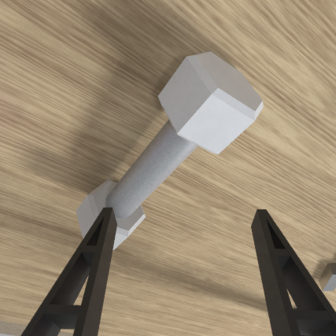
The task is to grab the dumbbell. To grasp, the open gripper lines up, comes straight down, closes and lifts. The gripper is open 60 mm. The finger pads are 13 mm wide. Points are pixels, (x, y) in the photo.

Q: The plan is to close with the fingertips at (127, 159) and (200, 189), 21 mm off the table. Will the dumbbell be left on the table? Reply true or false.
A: false
